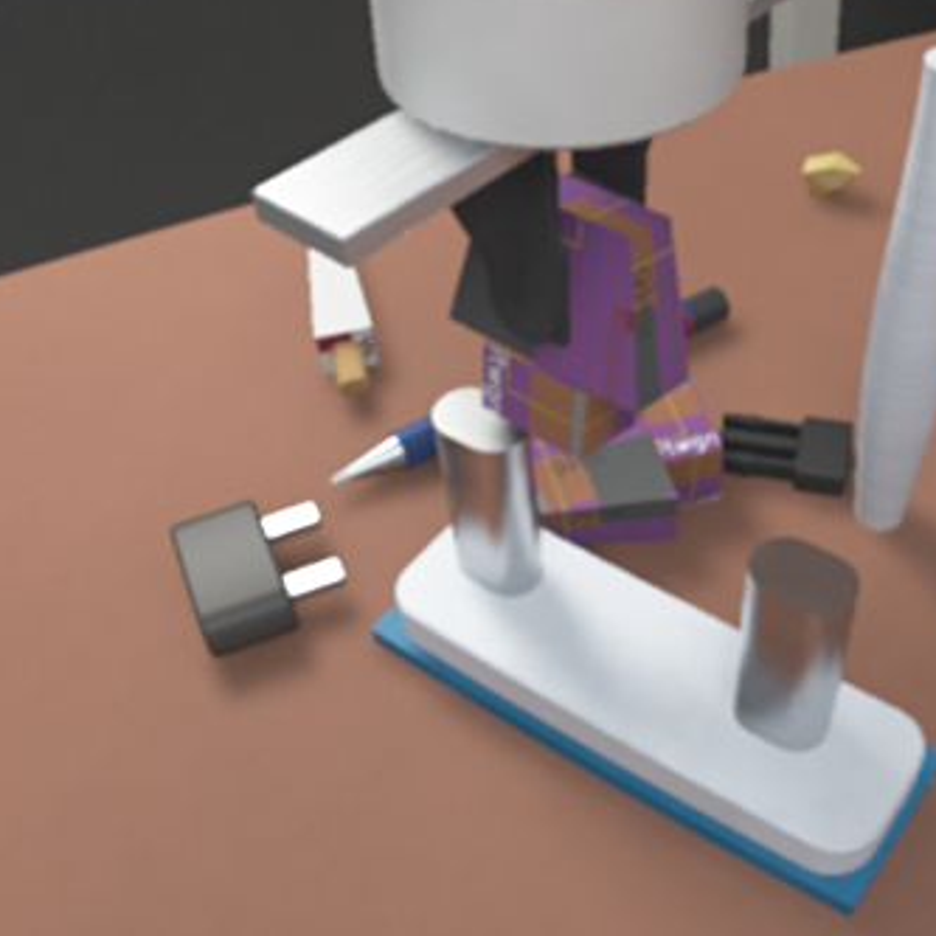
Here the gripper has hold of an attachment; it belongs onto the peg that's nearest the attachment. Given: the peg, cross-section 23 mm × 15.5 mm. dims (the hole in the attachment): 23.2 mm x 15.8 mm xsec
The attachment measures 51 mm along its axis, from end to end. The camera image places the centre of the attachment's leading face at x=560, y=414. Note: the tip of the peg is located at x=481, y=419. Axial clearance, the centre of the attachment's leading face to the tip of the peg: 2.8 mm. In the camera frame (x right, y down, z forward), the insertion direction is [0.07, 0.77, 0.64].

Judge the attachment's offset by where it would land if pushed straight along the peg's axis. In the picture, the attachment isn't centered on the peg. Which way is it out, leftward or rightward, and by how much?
Rightward, 17.1 mm
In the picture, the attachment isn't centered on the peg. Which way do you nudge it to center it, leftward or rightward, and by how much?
Leftward, 17.1 mm
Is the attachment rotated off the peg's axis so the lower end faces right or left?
Left
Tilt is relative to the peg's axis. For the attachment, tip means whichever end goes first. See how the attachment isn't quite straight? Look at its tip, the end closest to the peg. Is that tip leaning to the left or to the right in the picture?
Left
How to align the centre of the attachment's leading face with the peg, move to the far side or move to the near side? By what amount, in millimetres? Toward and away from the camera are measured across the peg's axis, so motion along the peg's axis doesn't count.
Far side, 3.7 mm
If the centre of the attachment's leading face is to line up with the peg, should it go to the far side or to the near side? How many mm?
Far side, 3.7 mm
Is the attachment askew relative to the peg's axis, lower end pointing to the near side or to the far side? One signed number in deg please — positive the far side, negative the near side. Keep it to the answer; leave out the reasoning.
-9
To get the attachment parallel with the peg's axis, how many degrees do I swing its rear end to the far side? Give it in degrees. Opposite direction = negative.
-9
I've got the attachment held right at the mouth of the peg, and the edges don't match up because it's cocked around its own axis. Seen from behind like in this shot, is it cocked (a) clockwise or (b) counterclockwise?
a
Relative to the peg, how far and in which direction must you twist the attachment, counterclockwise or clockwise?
Twist it 5° counterclockwise.
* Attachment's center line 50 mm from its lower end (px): x=576, y=202
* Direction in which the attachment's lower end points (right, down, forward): [-0.05, 0.87, 0.50]
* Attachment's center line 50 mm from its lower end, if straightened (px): x=547, y=224
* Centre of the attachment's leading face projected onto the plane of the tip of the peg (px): x=560, y=423
